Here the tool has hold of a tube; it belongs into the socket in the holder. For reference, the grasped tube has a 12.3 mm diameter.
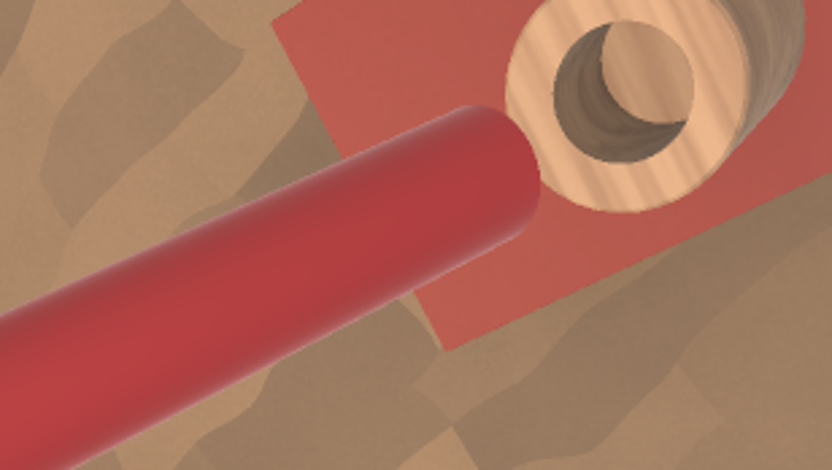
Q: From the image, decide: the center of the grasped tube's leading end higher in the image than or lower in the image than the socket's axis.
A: Lower
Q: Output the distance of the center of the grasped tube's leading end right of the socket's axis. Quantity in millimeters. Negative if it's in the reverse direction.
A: -8
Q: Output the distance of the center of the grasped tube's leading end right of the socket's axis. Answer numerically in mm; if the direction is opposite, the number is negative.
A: -8
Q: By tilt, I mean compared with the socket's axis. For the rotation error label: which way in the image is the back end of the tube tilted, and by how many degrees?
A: Left, 18°
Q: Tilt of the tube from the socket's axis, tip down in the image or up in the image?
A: Up
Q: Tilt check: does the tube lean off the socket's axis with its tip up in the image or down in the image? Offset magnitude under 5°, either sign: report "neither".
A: Up
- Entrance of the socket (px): (622, 93)
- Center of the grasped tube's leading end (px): (481, 175)
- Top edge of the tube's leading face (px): (486, 106)
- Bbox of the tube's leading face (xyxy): [426, 105, 540, 243]
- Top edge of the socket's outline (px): (634, 21)
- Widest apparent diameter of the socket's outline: 146 px
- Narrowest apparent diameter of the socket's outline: 138 px
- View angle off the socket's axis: 18°
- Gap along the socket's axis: 14 mm
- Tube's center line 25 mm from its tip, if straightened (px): (375, 257)
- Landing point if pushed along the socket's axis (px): (529, 138)
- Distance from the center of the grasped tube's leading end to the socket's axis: 9 mm
